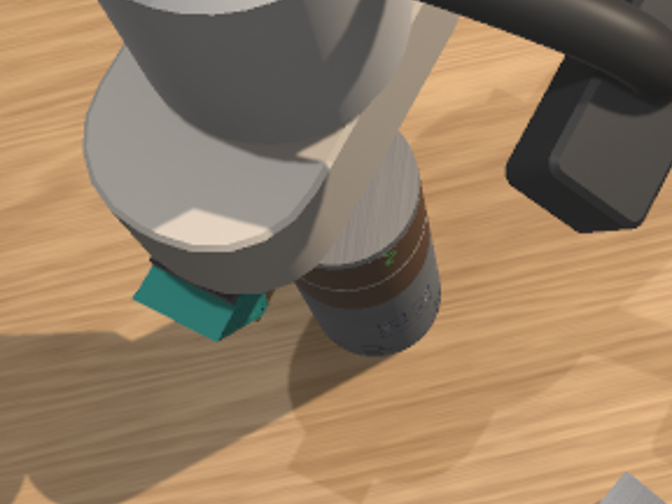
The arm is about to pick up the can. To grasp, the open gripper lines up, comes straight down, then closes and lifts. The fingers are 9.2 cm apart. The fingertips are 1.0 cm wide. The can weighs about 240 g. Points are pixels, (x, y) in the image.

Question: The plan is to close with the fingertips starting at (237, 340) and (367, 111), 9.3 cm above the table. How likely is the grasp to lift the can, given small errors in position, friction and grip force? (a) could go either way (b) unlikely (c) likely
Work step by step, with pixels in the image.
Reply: Way in: clear.
The fingers overlap it by 4.1 cm from their tips.
Width at the pads: 5.2 cm
Once gripped, the pads press on it about 10° from head-on.
Weight: about 240 g
Center of mass: (358, 245), 1.4 cm horizontally from the middle of where it's gripped
The pads can hold that.
Answer: c
